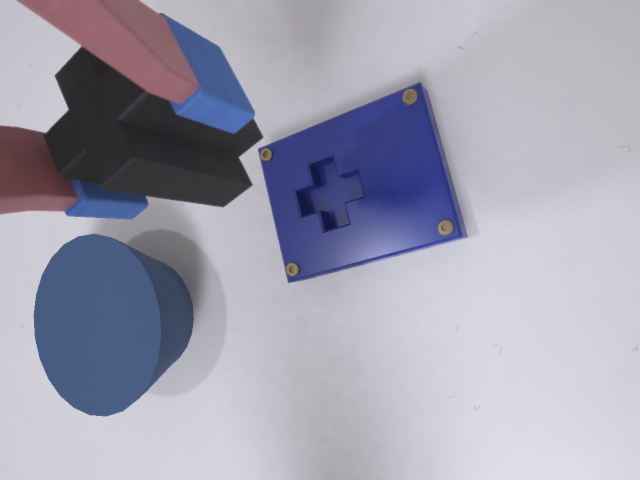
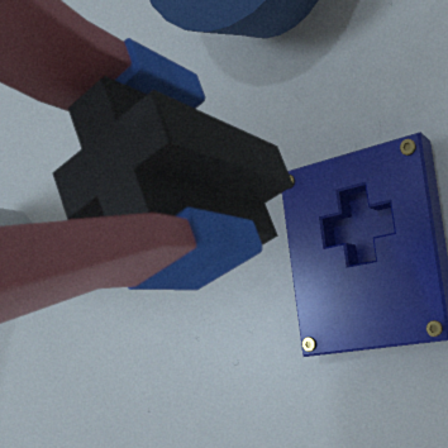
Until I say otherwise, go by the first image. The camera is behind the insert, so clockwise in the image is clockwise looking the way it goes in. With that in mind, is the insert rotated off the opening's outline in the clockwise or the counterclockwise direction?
It's rotated off in the counterclockwise direction.
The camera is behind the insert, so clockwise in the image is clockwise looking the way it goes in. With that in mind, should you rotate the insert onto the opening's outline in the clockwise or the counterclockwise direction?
Rotate it in the clockwise direction.
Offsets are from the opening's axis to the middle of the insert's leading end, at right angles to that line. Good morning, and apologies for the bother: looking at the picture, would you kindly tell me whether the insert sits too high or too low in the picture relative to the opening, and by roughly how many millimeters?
Too high, by 4.2 mm
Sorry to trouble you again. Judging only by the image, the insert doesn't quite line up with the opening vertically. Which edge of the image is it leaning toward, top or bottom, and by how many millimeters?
Top, 4.2 mm
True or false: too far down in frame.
False
